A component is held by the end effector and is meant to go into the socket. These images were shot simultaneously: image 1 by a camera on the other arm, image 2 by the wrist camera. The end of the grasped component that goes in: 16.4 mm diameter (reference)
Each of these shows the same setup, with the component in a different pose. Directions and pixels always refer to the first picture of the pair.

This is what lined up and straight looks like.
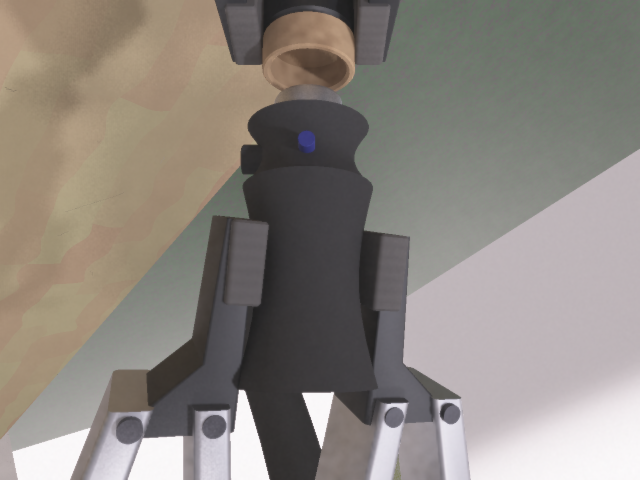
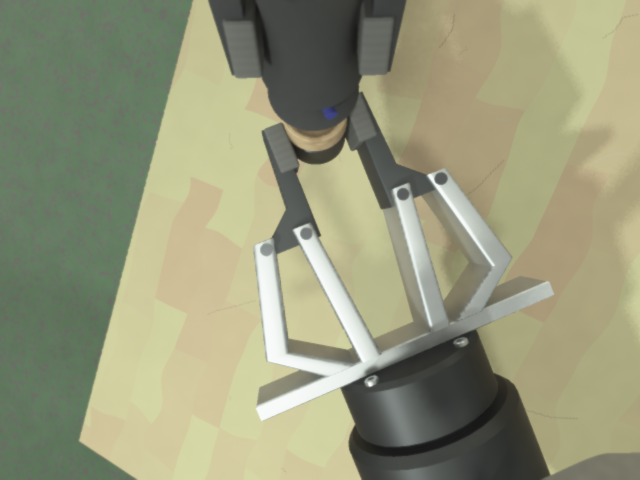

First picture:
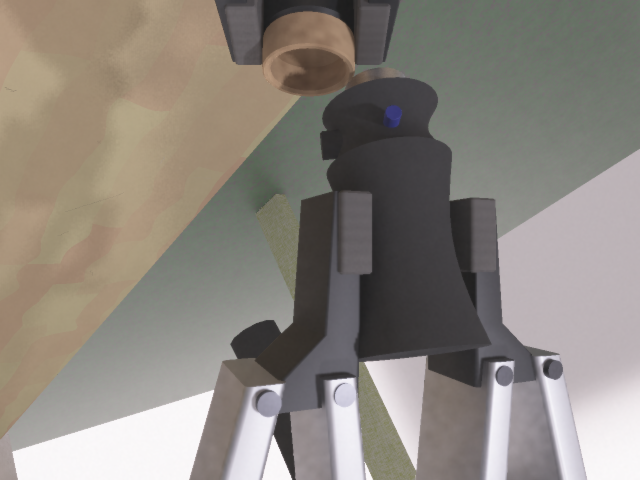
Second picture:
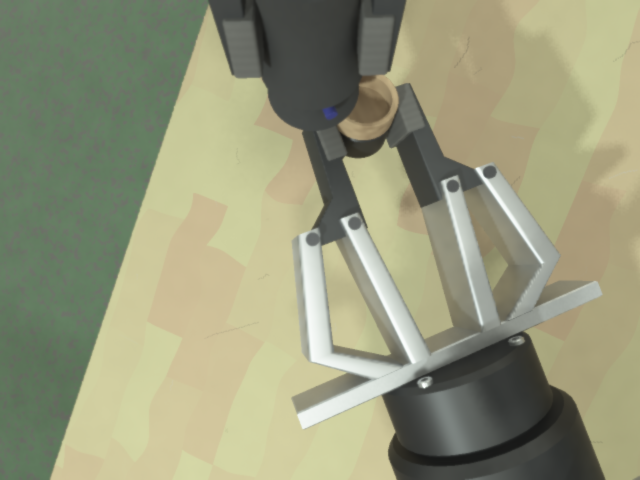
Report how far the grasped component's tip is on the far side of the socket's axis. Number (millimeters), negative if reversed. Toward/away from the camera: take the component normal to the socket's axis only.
5
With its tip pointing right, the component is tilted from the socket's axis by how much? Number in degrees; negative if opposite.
-6
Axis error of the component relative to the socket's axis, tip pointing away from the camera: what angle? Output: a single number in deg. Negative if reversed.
3
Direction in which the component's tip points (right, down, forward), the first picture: [-0.11, -0.95, 0.29]
